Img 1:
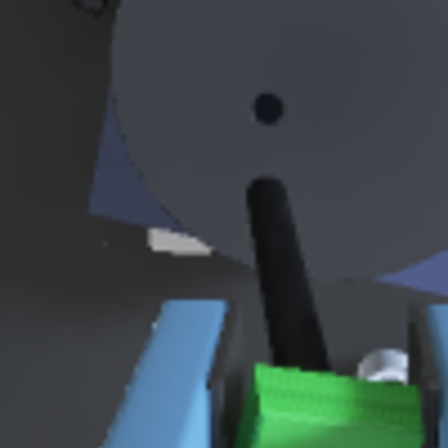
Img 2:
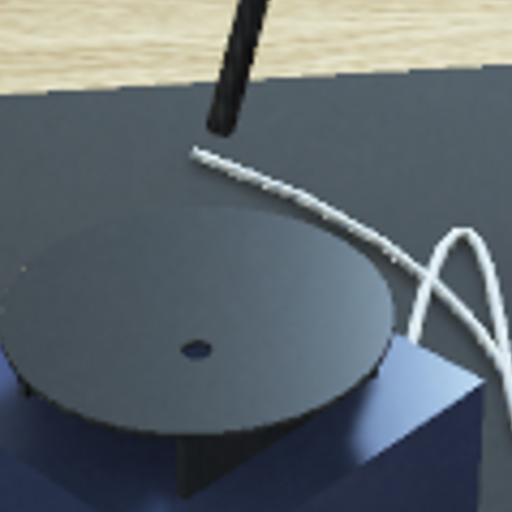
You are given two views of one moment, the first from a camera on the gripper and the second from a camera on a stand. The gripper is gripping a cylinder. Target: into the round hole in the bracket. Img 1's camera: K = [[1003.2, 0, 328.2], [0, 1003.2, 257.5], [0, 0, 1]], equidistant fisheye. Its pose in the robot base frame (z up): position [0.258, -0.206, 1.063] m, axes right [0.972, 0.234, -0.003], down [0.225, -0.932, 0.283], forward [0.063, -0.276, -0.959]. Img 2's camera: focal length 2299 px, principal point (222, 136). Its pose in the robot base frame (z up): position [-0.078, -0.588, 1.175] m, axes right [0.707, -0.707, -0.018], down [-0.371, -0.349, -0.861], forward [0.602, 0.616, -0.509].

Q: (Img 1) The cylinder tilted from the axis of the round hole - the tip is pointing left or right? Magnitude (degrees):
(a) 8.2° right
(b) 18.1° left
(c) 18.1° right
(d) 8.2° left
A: d

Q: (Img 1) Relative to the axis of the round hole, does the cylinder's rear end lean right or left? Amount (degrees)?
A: right, 8.2°

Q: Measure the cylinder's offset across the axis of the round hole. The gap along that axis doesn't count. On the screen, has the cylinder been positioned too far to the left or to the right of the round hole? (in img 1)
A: It has been positioned too far to the right.

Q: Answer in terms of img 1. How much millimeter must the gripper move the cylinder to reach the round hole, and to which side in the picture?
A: 4 mm to the left

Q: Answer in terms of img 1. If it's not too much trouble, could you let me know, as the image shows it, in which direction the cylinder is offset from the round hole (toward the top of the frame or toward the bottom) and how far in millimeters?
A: Toward the bottom of the frame, 6 mm

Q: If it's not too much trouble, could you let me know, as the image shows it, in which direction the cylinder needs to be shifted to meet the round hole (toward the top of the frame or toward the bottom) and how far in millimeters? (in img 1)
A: Toward the top of the frame, 6 mm

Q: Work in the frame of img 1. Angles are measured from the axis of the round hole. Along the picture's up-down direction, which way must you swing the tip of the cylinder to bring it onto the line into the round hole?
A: Downward

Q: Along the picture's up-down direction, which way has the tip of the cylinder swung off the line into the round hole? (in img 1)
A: Upward

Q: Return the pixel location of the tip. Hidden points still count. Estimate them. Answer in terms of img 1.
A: (266, 195)

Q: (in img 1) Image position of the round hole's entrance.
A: (267, 109)

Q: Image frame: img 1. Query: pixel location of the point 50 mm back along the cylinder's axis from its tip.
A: (298, 354)

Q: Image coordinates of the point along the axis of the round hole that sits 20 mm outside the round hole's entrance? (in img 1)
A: (261, 122)

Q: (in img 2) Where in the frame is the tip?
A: (219, 129)

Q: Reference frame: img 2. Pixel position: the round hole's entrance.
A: (197, 349)

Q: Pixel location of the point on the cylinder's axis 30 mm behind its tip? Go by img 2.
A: (248, 20)

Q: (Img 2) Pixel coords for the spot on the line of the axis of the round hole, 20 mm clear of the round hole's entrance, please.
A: (195, 284)

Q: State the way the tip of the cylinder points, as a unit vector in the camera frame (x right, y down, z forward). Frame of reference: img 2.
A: [-0.23, 0.85, 0.48]

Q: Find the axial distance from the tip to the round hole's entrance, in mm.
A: 65 mm

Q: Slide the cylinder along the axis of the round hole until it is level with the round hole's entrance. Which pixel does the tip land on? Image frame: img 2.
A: (224, 348)

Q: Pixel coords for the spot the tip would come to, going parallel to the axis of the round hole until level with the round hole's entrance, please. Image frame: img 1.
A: (283, 133)
